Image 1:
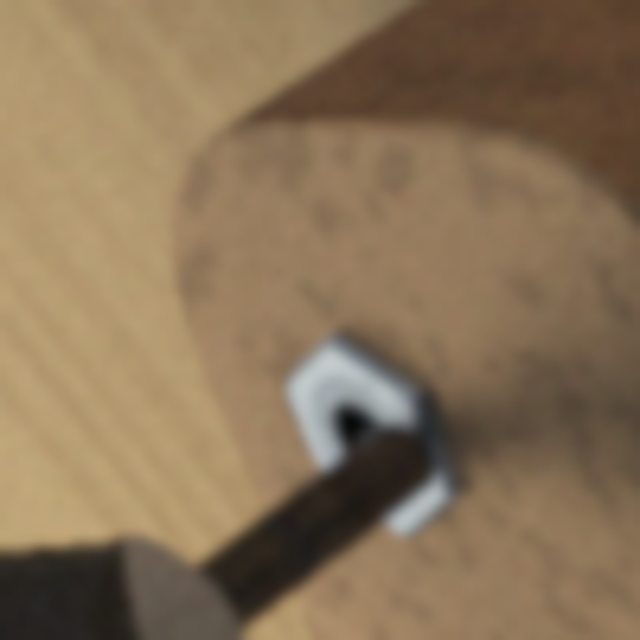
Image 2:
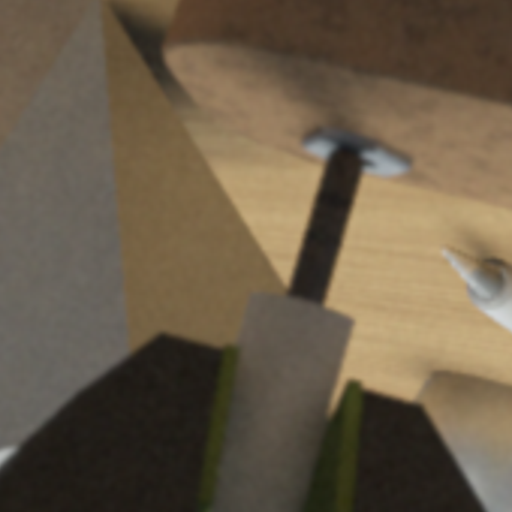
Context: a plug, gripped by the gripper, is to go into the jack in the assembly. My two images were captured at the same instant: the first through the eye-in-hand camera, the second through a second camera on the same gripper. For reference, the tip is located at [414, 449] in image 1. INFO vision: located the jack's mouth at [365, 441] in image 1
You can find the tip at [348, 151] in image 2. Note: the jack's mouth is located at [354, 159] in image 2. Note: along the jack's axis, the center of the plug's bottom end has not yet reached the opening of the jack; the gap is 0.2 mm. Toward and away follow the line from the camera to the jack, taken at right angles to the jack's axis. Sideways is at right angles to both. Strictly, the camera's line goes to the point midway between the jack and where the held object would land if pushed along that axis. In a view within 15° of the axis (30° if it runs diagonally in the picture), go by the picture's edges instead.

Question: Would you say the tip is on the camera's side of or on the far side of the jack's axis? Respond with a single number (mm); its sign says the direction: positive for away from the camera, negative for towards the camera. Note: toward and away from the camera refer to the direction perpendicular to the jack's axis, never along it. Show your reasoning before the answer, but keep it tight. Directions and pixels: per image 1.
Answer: Image 1: tip at [414, 449], jack at [365, 441]
Image 2: tip at [348, 151], jack at [354, 159]
Let g be the gap along the axis, d the offset away from image 1's camera, and s the offset downward in image 1
s ≈ 1.6 mm
In image 1 it looks -1.5 mm out along the axis: 0.86 g + 0.51 d = -1.5
In image 2 it looks -0.7 mm across the axis (right is positive): 0.62 d + 0.79 s = -0.7
Solving: g = 0.1 mm, d = -3.2 mm
Final answer: -3.2
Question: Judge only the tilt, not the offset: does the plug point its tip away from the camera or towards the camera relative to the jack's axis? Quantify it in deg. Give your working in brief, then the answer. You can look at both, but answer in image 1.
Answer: If it were straight, the plug would be seen about 59° from end-on
It's seen about 59° from end-on
Its back end leans 59 - 59 = 0°
Final answer: 0°
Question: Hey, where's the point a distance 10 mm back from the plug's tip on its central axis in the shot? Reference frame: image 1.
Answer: [248, 576]
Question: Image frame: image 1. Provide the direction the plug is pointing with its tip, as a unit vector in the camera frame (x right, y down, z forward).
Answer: [0.63, -0.42, 0.65]
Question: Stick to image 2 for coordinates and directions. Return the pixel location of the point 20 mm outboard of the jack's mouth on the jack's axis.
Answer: [289, 381]
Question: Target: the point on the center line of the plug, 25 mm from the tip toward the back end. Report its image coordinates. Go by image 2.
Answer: [265, 436]
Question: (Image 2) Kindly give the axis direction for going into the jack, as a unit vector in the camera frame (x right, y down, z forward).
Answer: [0.23, -0.91, 0.33]
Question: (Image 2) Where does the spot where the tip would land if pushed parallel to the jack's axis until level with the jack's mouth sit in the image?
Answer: [349, 149]
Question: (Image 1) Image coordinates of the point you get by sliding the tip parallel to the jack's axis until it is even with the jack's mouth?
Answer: [416, 448]
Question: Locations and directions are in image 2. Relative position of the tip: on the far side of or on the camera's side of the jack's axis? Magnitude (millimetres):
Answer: Camera's side, 3.4 mm
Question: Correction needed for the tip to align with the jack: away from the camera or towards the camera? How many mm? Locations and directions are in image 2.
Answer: Away, 3.4 mm
